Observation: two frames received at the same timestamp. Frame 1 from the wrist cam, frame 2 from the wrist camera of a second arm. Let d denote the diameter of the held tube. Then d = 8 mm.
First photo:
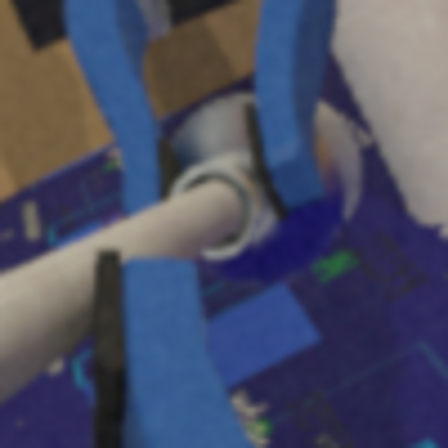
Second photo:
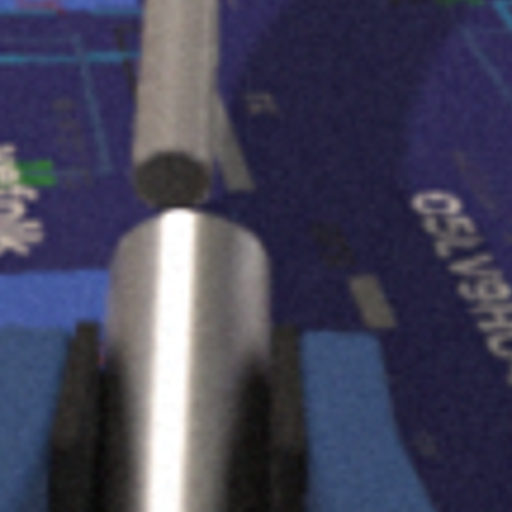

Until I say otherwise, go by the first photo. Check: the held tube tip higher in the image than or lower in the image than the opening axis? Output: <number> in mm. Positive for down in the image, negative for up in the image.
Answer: -1.1
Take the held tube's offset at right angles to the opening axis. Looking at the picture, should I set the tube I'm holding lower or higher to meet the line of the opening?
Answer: lower
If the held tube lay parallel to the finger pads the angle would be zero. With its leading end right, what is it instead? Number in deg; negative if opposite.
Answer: 12
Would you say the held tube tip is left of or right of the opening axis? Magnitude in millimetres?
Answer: 1.7 mm right
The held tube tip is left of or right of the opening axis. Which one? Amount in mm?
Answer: 1.7 mm right
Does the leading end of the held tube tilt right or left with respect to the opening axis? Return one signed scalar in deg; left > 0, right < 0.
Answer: 0
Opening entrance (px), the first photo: (213,211)
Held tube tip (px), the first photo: (216,209)
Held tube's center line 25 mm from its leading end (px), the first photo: (193,222)
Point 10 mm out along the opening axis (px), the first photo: (205,216)
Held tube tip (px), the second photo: (172,180)
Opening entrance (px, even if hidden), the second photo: (189,270)
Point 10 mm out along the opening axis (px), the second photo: (193,189)
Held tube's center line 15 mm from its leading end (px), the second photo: (178,74)
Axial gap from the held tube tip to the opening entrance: 10.6 mm
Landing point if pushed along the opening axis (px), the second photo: (167,266)
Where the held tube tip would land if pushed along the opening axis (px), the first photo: (224,204)
